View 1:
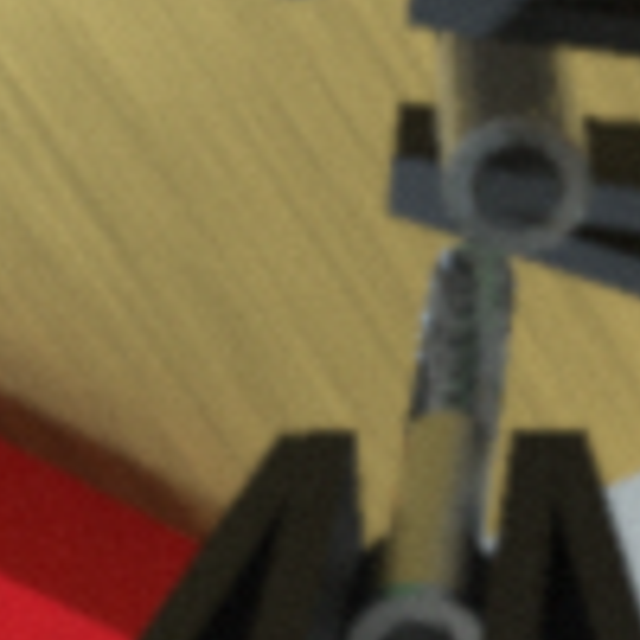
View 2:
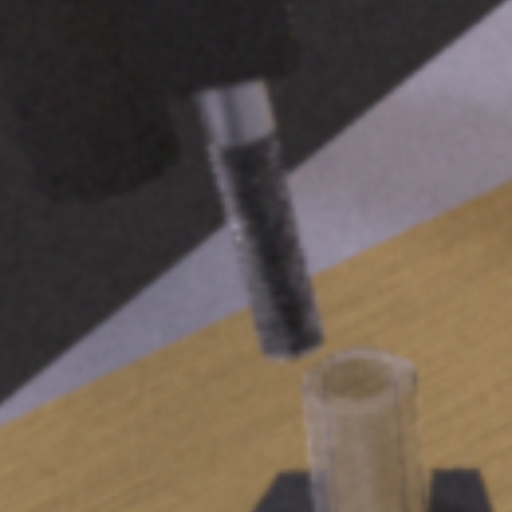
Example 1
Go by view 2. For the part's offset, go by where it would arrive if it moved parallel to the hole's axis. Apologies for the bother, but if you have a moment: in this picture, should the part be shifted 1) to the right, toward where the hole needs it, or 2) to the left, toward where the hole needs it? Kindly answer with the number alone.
1
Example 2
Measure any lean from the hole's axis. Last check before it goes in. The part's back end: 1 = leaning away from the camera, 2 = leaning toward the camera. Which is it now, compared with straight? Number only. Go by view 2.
1
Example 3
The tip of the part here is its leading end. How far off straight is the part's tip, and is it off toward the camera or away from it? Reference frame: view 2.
7°, toward the camera
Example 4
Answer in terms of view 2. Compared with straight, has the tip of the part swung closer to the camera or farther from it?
closer
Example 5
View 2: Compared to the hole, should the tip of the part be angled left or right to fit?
Left.
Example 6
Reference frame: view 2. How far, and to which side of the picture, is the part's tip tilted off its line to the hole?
7° to the right
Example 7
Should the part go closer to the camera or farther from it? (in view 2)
Closer
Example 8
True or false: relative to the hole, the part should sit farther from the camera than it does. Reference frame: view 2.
False
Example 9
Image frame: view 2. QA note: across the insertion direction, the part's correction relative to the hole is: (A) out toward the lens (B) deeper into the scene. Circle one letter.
A
